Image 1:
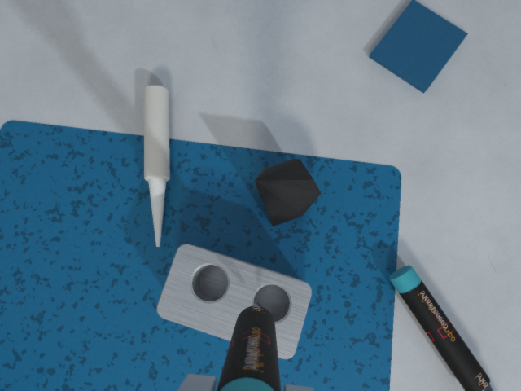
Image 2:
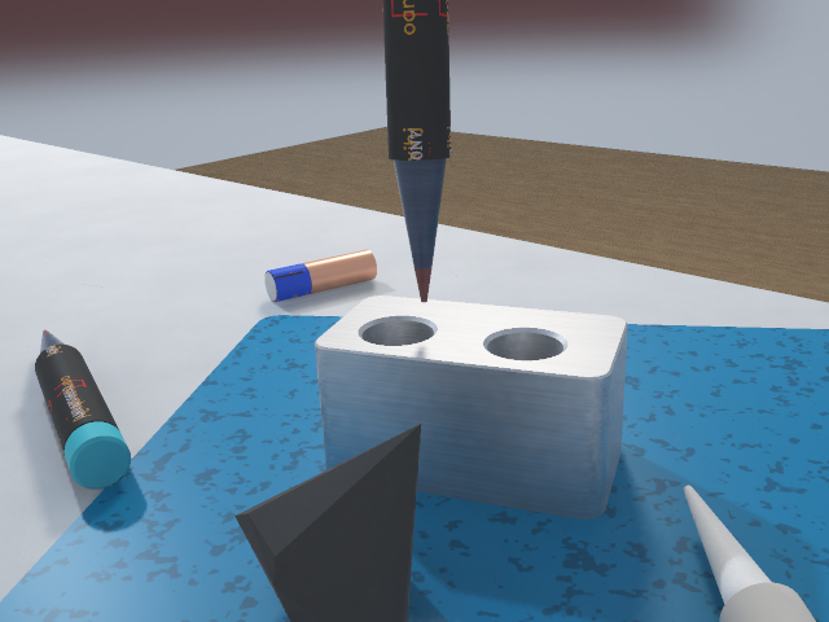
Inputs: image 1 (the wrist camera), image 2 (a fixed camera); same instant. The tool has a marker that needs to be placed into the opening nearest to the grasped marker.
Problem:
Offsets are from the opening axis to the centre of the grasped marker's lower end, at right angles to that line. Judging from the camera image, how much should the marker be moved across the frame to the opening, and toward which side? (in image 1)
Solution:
7.6 mm toward the right
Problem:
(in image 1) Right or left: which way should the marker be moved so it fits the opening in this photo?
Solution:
right
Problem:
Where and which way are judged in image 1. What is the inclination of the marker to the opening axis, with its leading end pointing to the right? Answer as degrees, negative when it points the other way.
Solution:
0
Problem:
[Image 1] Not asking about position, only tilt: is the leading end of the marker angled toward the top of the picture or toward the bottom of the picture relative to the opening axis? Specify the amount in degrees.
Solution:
up, 7 degrees
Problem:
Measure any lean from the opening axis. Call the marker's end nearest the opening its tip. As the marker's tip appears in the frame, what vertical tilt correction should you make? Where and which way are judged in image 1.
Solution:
Tip tilted down
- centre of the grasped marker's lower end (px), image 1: (257, 303)
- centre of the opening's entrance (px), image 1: (271, 303)
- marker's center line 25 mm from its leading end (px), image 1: (256, 316)
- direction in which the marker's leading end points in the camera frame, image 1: [0.01, 0.07, 1.00]
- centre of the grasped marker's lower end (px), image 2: (424, 301)
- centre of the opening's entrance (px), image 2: (397, 330)
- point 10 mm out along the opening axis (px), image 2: (396, 296)
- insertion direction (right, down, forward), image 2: [0.04, 0.93, 0.36]
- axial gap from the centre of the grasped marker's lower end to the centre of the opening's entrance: 8.4 mm
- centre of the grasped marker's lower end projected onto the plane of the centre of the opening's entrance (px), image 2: (425, 330)
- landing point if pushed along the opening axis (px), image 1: (257, 302)
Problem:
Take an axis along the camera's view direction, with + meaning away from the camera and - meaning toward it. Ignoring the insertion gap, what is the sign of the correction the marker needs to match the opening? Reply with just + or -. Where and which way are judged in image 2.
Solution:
+
